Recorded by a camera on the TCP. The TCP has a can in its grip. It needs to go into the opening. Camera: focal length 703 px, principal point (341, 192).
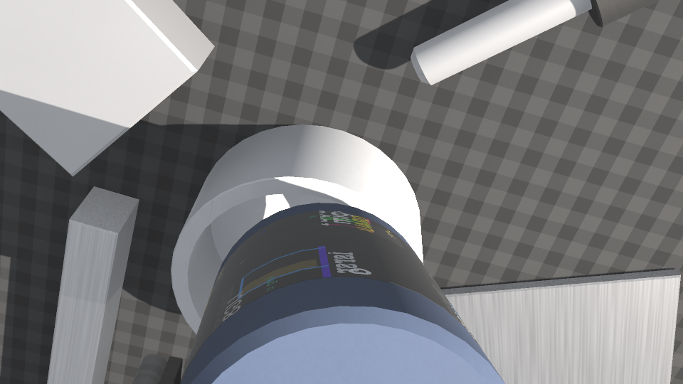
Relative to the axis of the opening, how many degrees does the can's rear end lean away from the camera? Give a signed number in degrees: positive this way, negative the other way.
-20
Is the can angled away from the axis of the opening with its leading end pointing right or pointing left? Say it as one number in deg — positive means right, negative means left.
-5
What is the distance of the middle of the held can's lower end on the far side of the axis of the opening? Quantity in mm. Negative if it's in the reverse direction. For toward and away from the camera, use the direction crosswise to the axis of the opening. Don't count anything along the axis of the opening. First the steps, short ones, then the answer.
Leading end at (321, 307), opening at (297, 289)
Gap along the axis ≈ 16.4 mm
Pushed straight in, it lands at (326, 272)
Its miss has a component of 20.8 px toward the camera
Scale that way ≈ 2.67 px/mm
Offset = 20.8 / 2.67 = 7.8 mm
=> -7.8
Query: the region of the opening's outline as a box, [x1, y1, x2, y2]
[188, 193, 407, 371]
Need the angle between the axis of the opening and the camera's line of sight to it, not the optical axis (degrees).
38 deg
